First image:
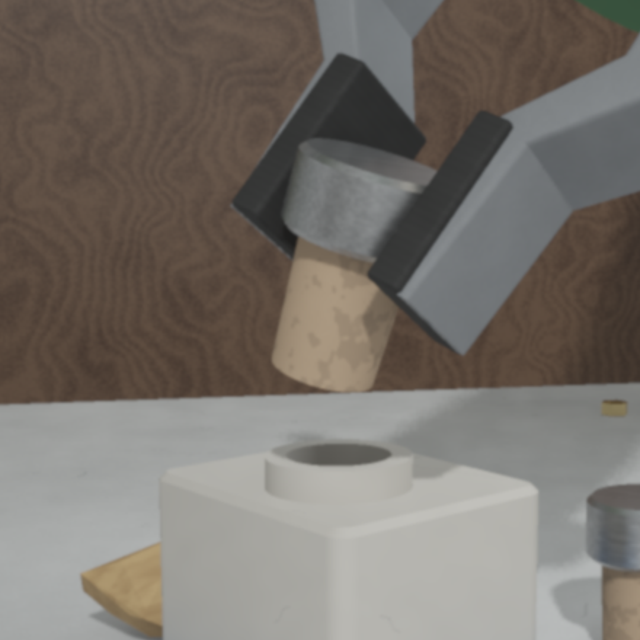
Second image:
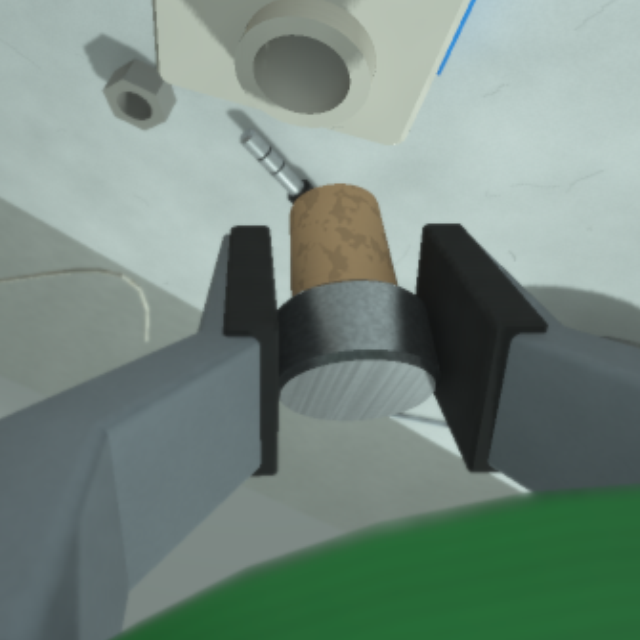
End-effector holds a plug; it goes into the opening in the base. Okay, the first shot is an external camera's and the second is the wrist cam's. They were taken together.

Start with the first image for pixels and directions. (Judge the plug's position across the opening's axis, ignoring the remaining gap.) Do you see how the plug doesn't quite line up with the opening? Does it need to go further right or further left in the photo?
It needs to go further right.

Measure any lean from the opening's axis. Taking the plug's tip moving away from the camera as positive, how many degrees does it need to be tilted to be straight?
-10°

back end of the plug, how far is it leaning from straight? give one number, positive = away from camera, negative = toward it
-10°

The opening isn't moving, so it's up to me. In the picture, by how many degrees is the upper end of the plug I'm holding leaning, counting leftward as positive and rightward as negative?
-15°

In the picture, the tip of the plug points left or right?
left

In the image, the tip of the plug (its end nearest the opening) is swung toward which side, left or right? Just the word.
left

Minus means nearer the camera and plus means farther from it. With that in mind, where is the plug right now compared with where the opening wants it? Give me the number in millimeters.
-18.2 mm
